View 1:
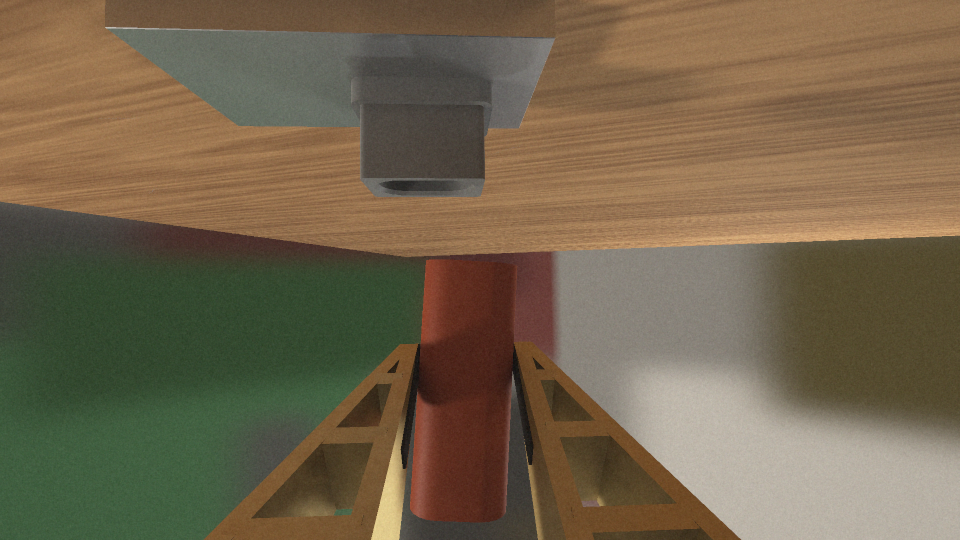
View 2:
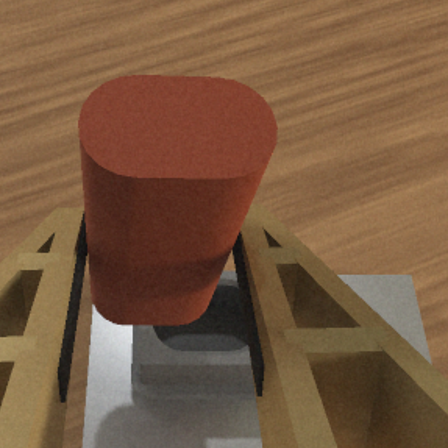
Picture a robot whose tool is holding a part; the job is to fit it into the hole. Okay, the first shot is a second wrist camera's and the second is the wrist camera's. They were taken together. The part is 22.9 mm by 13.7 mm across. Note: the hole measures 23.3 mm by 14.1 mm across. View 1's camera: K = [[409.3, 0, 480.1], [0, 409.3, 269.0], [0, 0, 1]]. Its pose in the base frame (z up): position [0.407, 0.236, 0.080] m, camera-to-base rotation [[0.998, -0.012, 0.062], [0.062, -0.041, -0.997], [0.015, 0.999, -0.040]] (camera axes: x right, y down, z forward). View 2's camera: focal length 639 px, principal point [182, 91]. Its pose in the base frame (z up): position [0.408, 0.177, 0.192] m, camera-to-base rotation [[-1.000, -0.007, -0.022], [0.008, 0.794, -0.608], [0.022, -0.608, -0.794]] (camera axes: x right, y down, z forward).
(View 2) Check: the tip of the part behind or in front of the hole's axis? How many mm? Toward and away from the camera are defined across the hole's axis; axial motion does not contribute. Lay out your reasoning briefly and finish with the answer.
View 2: tip at [151, 288], hole at [206, 315]
View 1: tip at [471, 263], hole at [425, 188]
Let g be the gap along the axis, d the offset away from view 2's camera, and s the offset to the right in view 2
s ≈ -11.2 mm
In view 2 it looks 3.0 mm out along the axis: 0.32 g + 0.94 d + 0.12 s = 3.0
In view 1 it looks 18.3 mm out along the axis: 0.97 g + 0.23 d = 18.3
Solving: g = 19.3 mm, d = -2.0 mm
=> In front, 2.0 mm
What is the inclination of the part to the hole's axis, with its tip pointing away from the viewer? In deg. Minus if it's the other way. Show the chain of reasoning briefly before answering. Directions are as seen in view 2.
If it were straight, the part would be seen about 20° from end-on
It's seen about 18° from end-on
Its rear end leans 20 - 18 = 2° toward the viewer, so its tip points away from the viewer
=> 2
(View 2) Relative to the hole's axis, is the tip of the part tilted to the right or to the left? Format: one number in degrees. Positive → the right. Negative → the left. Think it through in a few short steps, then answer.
Tip at [151, 288]
50 mm back along its center line: [173, 159]
If it were straight, that would be at [145, 144]
The difference has a component of 29.3 px to the right
At about 7.96 px/mm, that's 29.3 / 7.96 = 3.7 mm
Its rear end leans asin(3.7 / 50) = 4° that way, so its tip points to the left
=> -4
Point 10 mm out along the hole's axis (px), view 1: [426, 227]
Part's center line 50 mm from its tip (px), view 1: [460, 470]
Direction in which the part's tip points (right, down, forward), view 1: [0.05, -0.99, 0.09]
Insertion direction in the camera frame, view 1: [-0.01, -1.00, 0.04]
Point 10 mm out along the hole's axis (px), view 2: [208, 299]
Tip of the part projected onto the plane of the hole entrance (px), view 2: [153, 321]
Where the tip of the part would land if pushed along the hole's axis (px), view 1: [470, 187]
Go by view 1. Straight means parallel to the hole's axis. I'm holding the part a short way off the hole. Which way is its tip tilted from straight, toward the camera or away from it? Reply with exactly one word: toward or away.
away
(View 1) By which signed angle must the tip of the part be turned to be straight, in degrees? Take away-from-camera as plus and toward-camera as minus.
-2°
